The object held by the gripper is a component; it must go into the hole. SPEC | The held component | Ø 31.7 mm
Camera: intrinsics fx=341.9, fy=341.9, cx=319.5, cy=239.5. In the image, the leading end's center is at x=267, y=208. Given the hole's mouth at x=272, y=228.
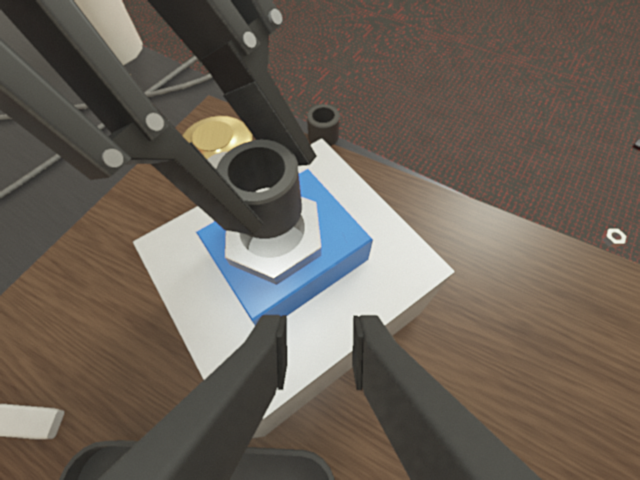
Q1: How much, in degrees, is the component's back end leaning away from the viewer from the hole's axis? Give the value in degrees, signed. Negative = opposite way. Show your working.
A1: Leading end at x=267, y=208
20 mm back along its center line: x=259, y=180
If it were straight, that would be at x=259, y=180
The difference has a component of 0.4 px toward the viewer
At about 1.96 px/mm, that's 0.4 / 1.96 = 0.2 mm
Its back end leans asin(0.2 / 20) = 1° that way, so its leading end points away from the viewer
So: -1

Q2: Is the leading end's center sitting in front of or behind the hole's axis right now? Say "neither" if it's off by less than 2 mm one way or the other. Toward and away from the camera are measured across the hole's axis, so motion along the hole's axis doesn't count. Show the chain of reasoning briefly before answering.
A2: Leading end at x=267, y=208, hole at x=272, y=228
Gap along the axis ≈ 15.1 mm
Pushed straight in, it lands at x=272, y=225
Its miss has a component of 2.5 px away from the viewer
Scale that way ≈ 1.74 px/mm
Offset = 2.5 / 1.74 = 1.4 mm
So: neither
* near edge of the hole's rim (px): x=280, y=256
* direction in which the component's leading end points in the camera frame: [0.02, 0.47, 0.88]
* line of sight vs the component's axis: 35°
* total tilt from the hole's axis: 1°
